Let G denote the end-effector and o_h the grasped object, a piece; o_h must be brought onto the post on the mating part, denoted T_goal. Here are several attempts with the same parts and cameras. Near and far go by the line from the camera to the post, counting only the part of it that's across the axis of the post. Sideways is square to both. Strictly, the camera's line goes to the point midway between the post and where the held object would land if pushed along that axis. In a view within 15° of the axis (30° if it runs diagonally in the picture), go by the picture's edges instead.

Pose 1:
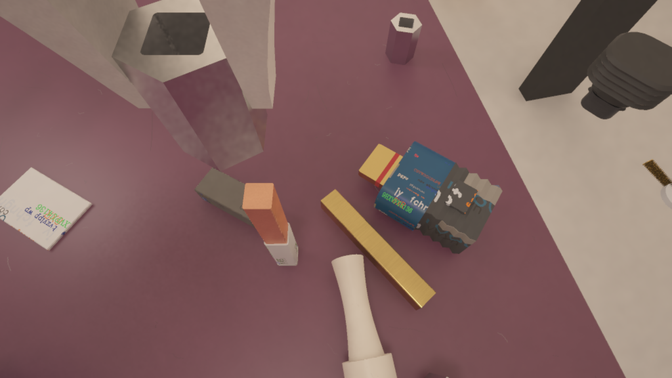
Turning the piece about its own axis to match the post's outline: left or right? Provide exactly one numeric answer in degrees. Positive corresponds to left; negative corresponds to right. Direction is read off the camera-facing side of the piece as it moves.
0

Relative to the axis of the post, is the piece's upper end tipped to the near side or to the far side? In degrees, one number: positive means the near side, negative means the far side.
0

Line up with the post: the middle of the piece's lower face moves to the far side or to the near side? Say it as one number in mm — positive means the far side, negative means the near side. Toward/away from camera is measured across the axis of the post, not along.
0

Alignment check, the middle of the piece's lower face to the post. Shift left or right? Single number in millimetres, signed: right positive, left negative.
0
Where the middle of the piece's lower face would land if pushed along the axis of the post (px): (258, 195)

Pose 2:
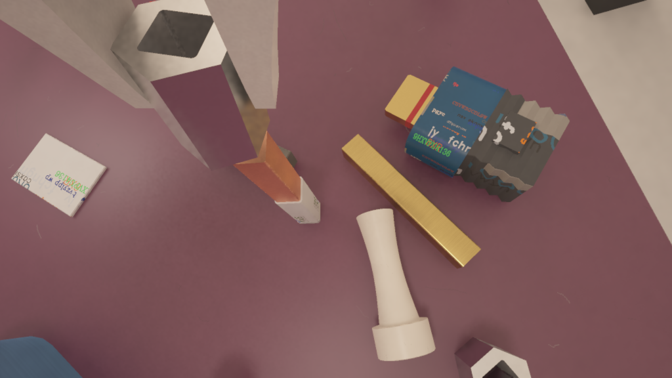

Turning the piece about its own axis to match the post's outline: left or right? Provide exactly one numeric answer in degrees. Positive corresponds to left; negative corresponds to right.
-10

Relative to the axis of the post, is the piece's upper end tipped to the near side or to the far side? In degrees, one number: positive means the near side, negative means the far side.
-1

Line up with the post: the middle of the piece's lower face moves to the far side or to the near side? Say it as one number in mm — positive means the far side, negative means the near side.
0

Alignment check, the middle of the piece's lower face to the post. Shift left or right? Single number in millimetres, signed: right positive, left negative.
2
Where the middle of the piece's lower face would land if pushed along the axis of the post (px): (244, 151)
